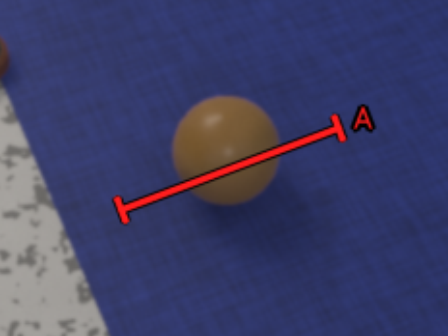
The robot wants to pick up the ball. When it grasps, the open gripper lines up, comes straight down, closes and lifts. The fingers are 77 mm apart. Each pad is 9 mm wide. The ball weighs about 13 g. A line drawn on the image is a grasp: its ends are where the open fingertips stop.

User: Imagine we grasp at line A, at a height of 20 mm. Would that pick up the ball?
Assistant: Yes
